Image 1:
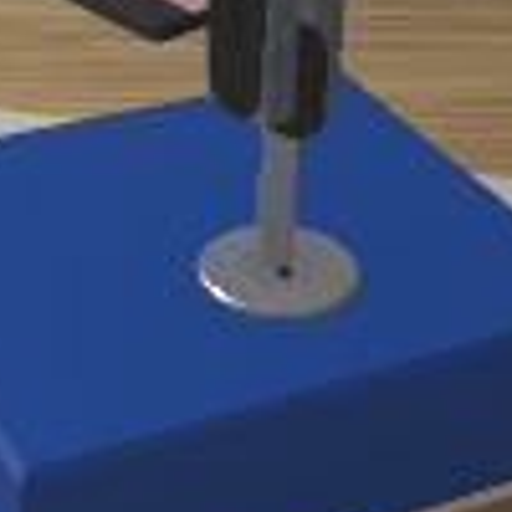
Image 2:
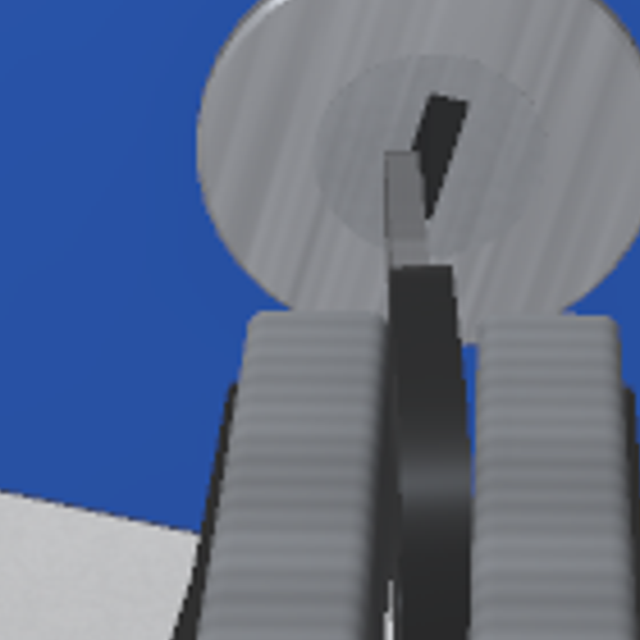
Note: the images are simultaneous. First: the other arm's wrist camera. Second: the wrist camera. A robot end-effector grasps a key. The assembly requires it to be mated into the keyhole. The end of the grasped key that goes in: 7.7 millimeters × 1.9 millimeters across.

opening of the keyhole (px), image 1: (278, 265)
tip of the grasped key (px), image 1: (273, 269)
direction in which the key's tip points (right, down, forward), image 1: [-0.01, 0.91, 0.42]
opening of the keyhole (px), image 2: (430, 156)
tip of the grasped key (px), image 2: (399, 168)
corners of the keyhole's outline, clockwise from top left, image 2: (429, 92), (470, 102), (431, 220), (390, 210)
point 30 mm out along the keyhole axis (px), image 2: (432, 487)
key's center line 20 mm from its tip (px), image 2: (413, 344)
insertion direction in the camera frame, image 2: [-0.04, -0.37, 0.93]
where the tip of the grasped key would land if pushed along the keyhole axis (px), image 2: (399, 166)
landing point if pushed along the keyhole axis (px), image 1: (273, 270)
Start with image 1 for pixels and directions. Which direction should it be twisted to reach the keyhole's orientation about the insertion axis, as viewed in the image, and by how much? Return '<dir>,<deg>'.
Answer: clockwise,16
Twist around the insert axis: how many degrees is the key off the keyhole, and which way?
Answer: 16°, counterclockwise
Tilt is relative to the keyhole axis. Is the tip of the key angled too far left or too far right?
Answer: Too far right
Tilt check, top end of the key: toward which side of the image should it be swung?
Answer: Right
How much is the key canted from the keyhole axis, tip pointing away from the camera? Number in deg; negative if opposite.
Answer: -5
